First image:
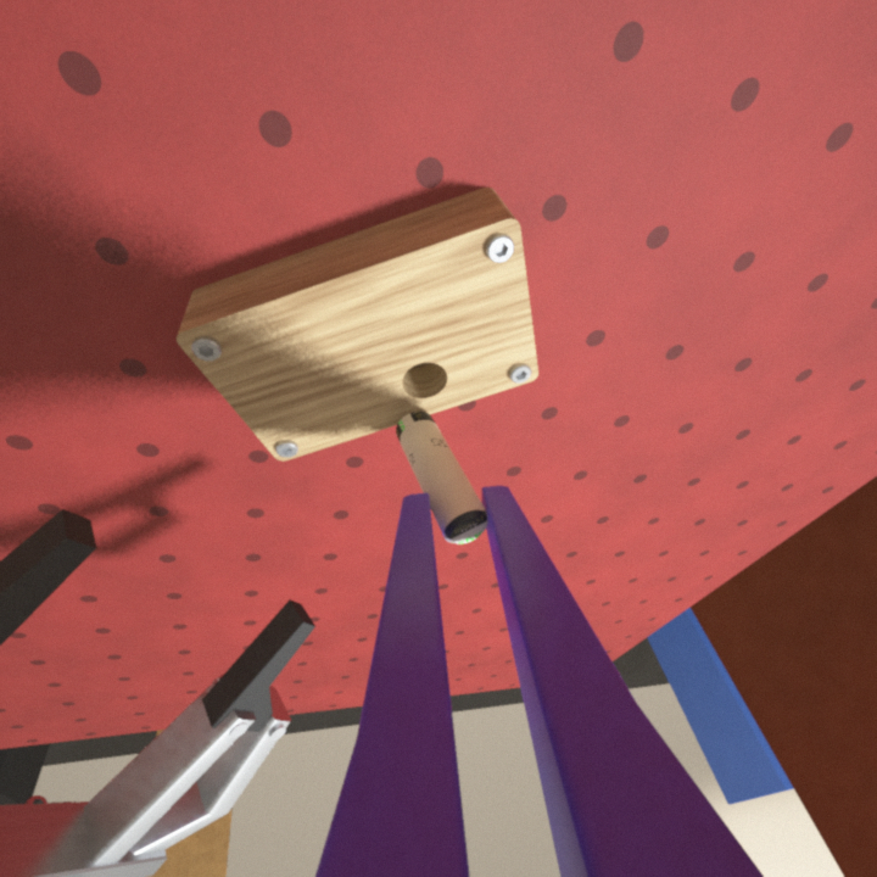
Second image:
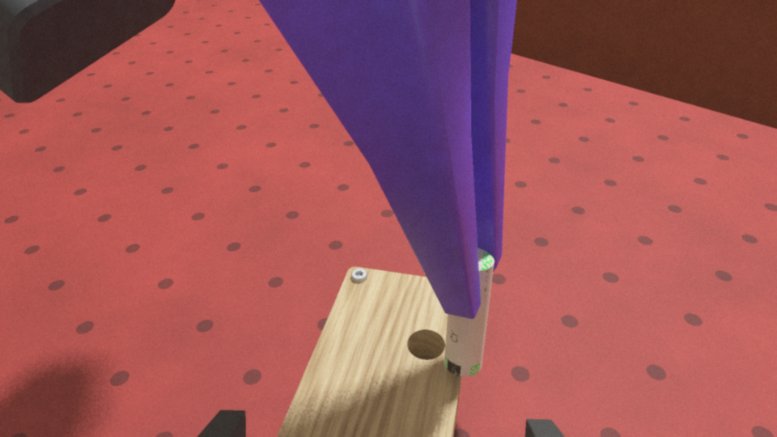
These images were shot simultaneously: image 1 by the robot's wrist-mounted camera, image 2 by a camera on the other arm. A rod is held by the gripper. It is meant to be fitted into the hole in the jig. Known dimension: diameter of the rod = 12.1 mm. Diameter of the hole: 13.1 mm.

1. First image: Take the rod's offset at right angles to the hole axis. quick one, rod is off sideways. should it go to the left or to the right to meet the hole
to the right

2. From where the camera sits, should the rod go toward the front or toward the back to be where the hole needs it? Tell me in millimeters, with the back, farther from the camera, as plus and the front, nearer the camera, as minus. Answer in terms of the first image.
-14.2 mm

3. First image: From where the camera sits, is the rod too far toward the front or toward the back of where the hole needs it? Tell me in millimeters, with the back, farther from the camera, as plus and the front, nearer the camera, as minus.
+14.2 mm

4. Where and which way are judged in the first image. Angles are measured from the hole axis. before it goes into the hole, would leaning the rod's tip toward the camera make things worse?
no

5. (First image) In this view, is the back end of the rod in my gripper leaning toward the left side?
No

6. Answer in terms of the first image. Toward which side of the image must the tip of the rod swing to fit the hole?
Right
